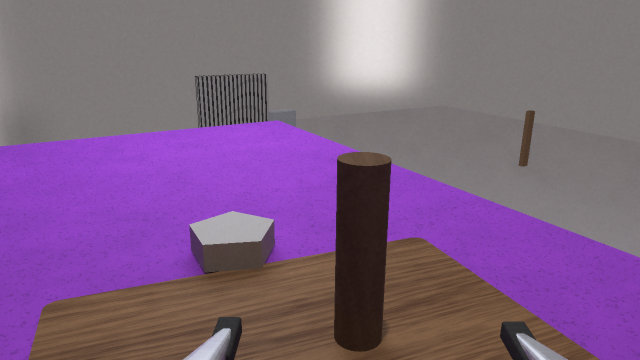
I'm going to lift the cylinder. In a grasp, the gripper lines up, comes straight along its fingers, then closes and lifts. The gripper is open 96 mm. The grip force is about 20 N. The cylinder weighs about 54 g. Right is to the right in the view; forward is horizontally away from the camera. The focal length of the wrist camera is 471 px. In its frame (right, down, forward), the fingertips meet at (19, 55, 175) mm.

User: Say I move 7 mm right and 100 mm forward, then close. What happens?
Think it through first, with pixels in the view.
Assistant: Open fingertips: (281, 221) and (448, 223)
Their height above the table: 84 mm
Way in: clear.
The fingers overlap it by 5 mm from their tips.
They only catch its edge, so the first finger pushes it aside.
Answer: A finger catches its edge, and pushes it aside.

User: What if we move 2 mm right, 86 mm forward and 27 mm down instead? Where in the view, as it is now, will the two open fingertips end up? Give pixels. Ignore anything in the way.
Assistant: (270, 276) and (441, 278)

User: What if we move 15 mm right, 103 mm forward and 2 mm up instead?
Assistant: (295, 216) and (461, 218)
